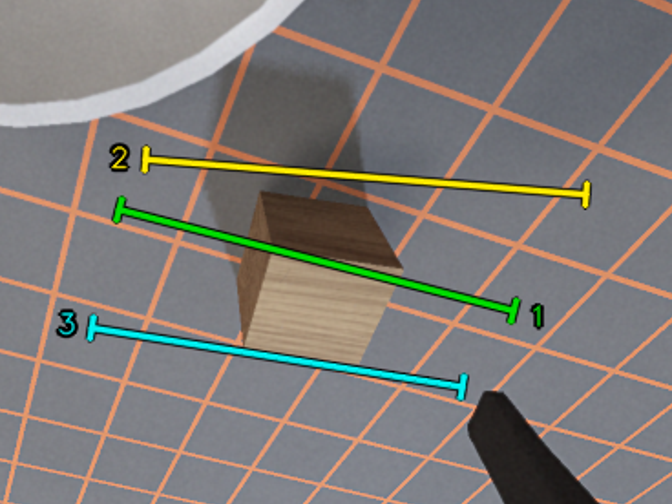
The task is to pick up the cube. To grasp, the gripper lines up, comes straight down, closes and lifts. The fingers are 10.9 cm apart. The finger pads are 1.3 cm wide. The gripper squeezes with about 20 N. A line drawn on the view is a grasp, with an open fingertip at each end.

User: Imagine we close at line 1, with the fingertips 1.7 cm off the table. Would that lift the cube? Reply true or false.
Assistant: true
